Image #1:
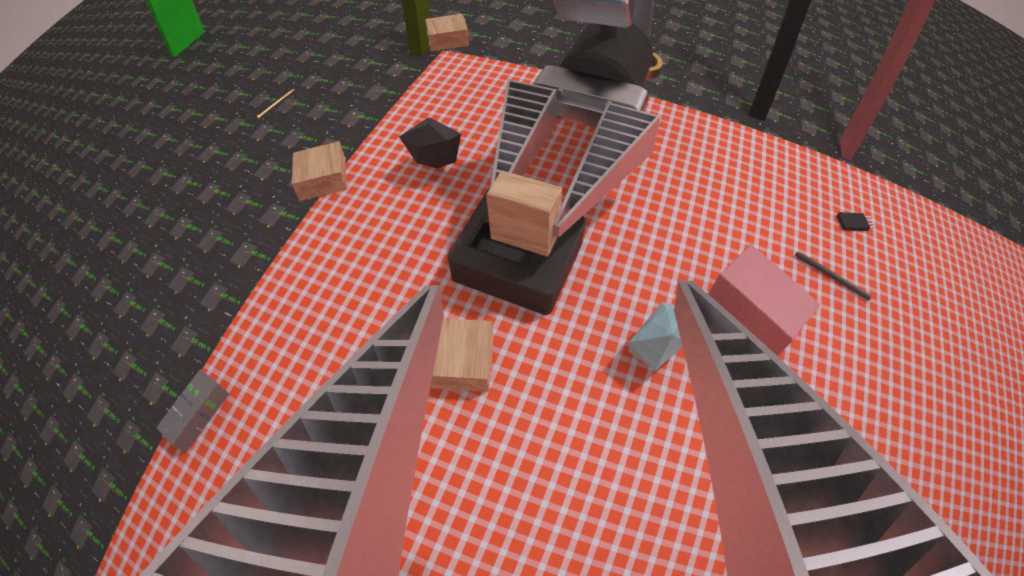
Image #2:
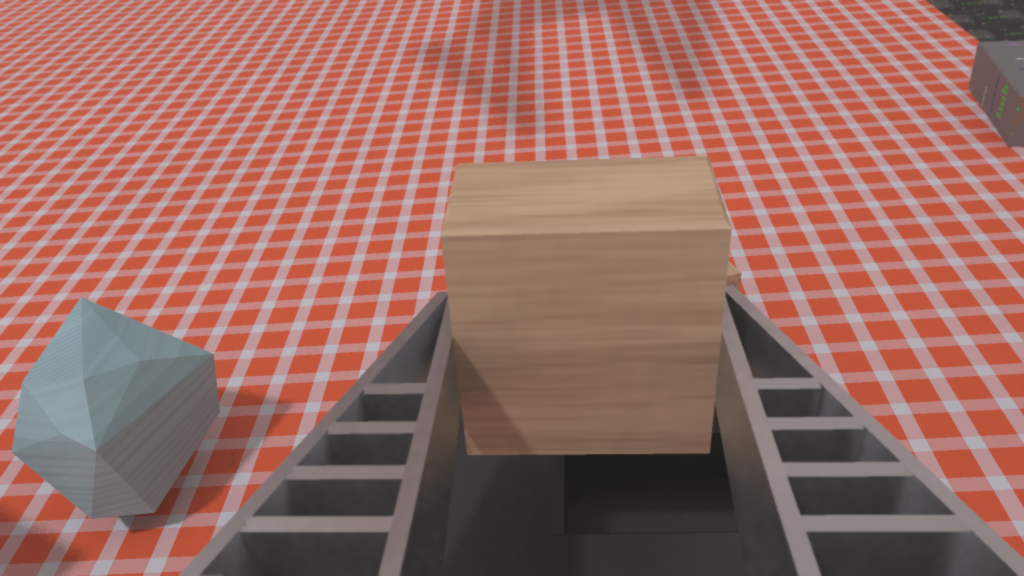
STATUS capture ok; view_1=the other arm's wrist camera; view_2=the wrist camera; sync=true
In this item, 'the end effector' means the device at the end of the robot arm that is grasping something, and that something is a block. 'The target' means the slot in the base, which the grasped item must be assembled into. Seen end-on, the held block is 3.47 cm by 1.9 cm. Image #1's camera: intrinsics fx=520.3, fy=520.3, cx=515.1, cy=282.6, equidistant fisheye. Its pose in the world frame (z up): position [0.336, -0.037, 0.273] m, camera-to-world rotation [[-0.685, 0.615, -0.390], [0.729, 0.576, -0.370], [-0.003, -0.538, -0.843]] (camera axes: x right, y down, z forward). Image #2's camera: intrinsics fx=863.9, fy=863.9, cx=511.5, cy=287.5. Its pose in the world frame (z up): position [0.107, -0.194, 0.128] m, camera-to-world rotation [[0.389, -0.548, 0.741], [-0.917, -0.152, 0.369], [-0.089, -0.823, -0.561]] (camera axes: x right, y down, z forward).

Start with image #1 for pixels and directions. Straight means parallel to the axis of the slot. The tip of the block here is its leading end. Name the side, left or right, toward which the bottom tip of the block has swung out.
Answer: right
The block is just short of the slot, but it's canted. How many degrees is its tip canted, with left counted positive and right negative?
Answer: -2°
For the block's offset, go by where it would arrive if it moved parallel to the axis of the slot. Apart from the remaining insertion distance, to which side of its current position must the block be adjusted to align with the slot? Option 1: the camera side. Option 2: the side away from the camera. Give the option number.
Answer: 2
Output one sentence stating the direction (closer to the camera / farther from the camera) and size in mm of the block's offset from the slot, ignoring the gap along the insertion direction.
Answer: The block is 6 mm closer to the camera.
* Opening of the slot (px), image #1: (504, 240)
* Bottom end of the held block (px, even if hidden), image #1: (525, 235)
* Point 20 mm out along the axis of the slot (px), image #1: (503, 219)
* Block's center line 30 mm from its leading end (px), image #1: (524, 200)
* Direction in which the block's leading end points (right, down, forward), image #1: [0.03, 0.55, 0.84]
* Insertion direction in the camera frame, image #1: [0.00, 0.54, 0.84]
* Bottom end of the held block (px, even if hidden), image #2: (585, 411)
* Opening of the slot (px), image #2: (677, 471)
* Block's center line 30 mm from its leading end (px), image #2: (583, 245)
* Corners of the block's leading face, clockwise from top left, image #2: (481, 375), (689, 372), (704, 453), (472, 455)
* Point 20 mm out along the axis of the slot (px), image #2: (679, 375)
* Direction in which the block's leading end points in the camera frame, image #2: [0.06, 0.82, 0.56]
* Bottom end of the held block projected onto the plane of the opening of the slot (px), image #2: (589, 470)
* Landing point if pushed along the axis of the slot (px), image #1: (525, 249)
